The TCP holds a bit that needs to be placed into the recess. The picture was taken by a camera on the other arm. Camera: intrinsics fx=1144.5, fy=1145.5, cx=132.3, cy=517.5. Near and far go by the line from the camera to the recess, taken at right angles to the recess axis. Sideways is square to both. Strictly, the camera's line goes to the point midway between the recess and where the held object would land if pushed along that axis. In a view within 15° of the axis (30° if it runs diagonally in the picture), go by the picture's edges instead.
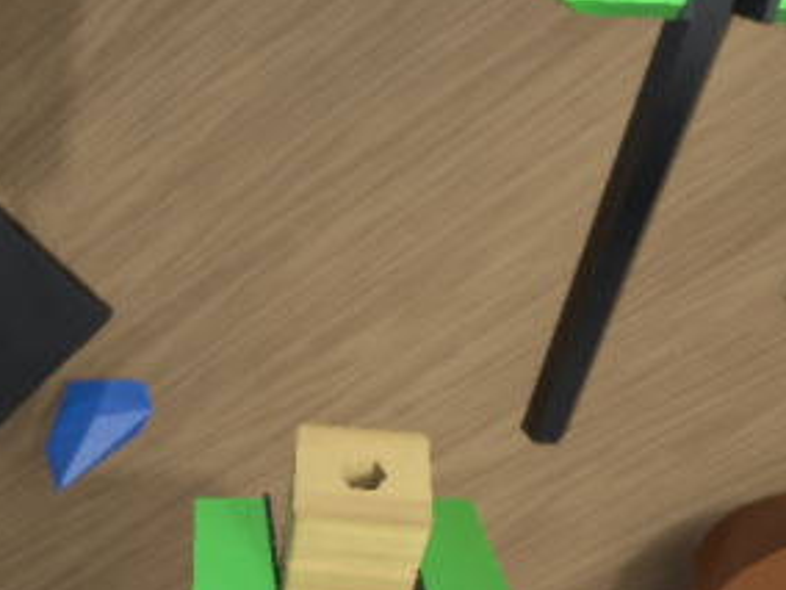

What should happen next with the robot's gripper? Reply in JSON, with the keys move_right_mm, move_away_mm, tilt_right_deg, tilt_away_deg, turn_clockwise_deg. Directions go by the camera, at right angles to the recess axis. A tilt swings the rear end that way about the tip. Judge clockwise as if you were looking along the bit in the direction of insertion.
{"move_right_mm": -13.8, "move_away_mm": -10.6, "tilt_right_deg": 0, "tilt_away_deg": 2, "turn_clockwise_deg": 0}
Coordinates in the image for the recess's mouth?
(362, 473)
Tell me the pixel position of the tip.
(542, 431)
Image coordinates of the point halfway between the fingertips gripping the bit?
(702, 14)
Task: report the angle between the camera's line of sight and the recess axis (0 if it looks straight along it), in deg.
44
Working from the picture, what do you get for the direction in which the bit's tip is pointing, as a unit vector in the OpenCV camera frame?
[0.02, 0.62, 0.78]
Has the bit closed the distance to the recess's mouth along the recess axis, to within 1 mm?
Yes
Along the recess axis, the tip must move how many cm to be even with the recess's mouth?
0.0 cm
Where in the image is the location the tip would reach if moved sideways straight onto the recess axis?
(363, 471)
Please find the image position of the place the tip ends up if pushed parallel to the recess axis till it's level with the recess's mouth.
(541, 433)
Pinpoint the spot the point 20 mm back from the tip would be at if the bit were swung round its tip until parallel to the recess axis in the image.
(611, 246)
